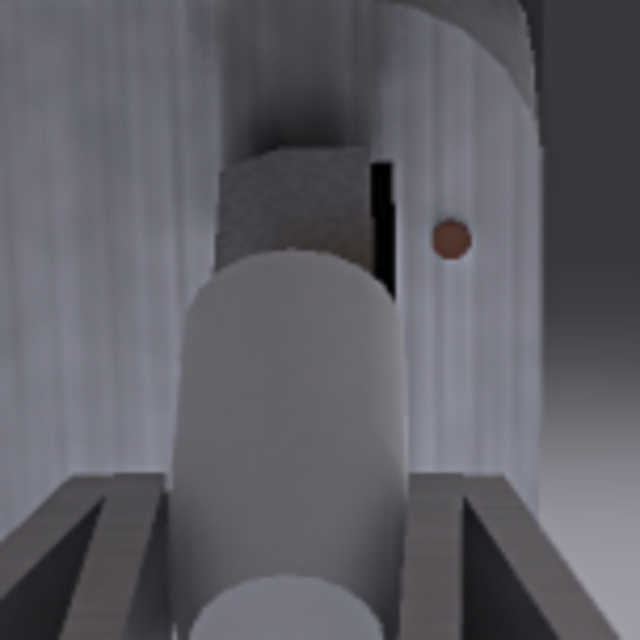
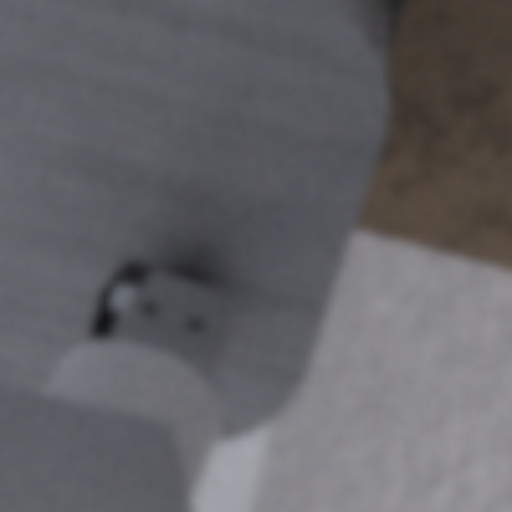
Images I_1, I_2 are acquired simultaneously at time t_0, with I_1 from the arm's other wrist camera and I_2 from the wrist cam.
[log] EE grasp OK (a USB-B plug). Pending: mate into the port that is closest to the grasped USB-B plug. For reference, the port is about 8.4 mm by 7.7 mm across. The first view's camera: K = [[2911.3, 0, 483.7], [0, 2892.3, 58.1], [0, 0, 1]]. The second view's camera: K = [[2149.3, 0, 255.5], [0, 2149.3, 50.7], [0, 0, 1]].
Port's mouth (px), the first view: [318, 239]
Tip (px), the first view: [296, 215]
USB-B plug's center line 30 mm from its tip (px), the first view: [288, 613]
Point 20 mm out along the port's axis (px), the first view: [299, 427]
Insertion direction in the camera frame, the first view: [-0.01, -0.35, 0.94]
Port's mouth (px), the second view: [151, 311]
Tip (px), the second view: [179, 319]
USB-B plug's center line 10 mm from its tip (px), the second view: [145, 388]
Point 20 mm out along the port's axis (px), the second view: [123, 460]
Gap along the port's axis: 1.7 mm
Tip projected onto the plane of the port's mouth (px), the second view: [180, 307]
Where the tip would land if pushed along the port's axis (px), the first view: [298, 201]

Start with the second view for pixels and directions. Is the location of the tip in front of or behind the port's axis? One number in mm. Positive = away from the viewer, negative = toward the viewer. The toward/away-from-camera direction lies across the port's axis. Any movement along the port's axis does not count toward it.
-0.8

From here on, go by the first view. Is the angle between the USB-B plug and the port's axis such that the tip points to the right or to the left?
Left

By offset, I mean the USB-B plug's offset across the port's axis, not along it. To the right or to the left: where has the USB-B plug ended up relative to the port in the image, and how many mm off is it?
To the left, 1.2 mm

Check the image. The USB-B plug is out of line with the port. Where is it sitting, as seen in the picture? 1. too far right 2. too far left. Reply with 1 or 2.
2
